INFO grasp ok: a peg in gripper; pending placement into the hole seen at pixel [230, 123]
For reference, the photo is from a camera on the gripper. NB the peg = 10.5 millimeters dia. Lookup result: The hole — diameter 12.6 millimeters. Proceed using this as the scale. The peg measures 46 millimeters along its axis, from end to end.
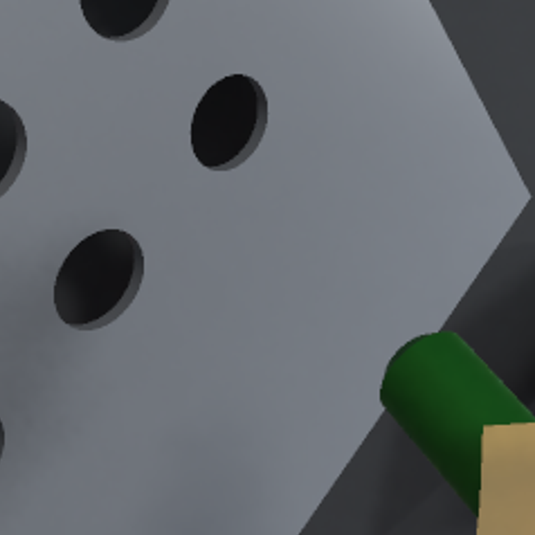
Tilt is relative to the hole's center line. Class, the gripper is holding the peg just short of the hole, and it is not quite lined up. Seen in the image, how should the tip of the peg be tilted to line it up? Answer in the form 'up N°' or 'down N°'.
down 19°

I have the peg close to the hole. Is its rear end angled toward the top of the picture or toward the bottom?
Bottom

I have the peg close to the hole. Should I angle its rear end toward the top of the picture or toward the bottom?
Top

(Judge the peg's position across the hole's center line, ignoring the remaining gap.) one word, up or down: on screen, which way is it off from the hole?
down

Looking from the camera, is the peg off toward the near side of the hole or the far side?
Near side
